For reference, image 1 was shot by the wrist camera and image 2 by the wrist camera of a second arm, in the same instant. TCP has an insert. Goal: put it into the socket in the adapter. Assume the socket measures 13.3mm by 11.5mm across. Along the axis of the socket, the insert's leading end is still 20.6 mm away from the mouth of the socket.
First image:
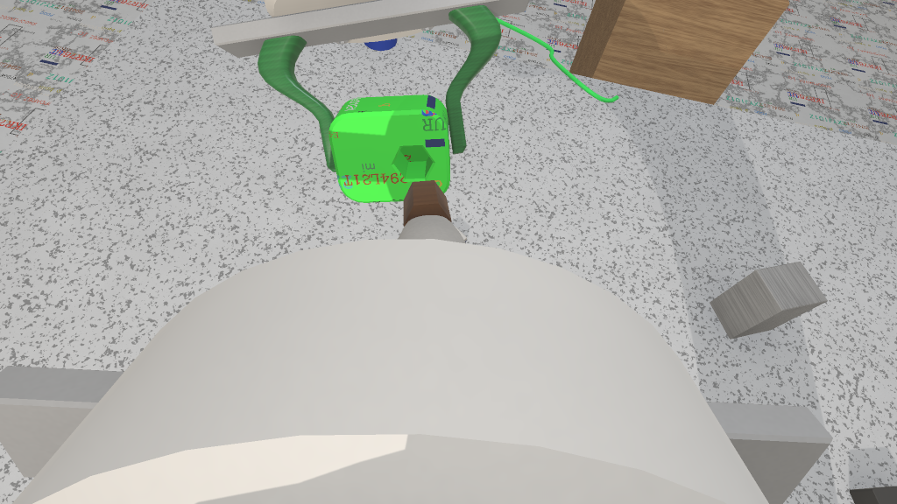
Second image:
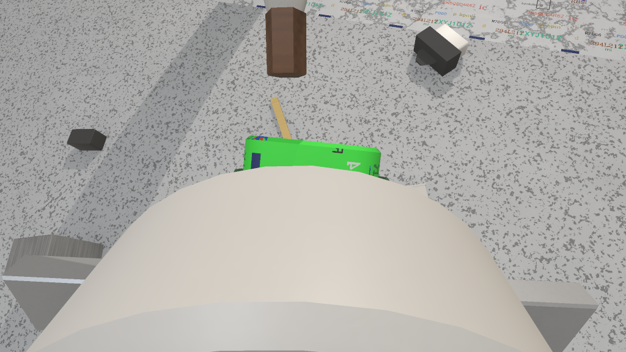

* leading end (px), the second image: (286, 75)
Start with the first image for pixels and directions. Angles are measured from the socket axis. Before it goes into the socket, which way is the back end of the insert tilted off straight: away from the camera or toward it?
The back end is tilted 6.8° toward the camera.
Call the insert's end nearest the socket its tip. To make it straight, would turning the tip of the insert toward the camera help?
Yes
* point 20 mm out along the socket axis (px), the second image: (299, 77)
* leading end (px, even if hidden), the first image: (424, 197)
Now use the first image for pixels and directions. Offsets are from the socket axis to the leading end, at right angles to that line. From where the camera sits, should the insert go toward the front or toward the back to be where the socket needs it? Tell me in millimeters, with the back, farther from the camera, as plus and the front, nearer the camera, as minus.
-1.1 mm
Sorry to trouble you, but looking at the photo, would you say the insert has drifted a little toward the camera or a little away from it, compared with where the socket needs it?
away
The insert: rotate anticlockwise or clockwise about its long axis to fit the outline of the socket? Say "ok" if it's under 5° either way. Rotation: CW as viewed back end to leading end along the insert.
ok
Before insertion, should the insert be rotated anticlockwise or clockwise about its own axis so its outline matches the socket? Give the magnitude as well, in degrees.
anticlockwise, 0.1°
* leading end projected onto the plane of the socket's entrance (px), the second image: (280, 139)
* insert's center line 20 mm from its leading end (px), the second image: (285, 8)
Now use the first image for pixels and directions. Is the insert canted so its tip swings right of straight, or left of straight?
Left
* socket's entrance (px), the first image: (413, 163)
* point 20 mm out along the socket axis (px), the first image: (408, 191)
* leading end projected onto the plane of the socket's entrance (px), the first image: (427, 169)
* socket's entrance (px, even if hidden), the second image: (293, 141)
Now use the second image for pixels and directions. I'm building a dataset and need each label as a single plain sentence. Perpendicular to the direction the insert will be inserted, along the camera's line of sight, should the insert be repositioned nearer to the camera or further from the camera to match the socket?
It should be repositioned nearer to the camera.
